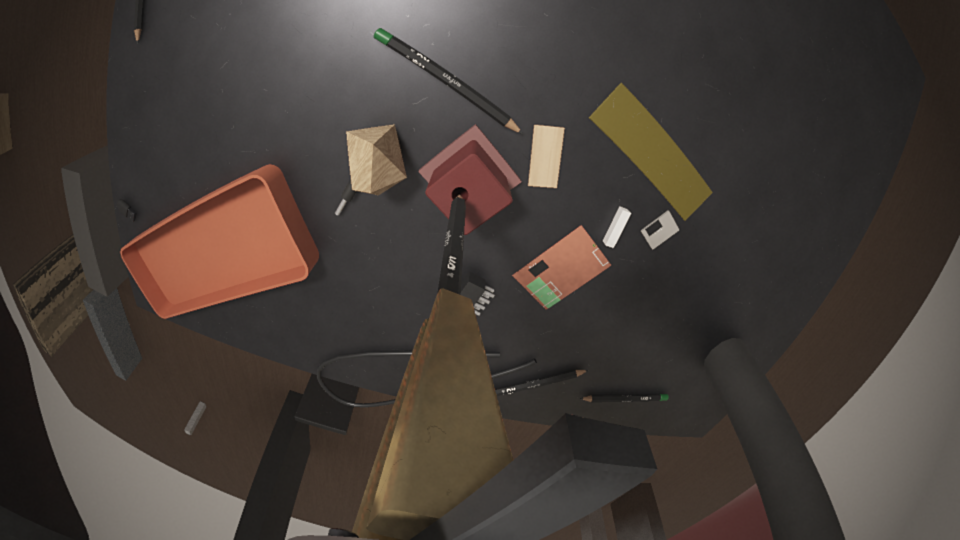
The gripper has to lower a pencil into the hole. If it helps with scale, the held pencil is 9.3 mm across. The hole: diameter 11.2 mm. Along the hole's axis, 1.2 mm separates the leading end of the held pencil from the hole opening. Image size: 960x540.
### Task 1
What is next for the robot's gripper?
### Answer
It's lined up and straight, so slide it straight in.
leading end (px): (459, 195)
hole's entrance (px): (459, 195)
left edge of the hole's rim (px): (451, 194)
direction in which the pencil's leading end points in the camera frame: [0.00, -0.54, 0.84]
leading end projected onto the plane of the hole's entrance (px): (459, 194)
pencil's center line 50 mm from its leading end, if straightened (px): (455, 228)
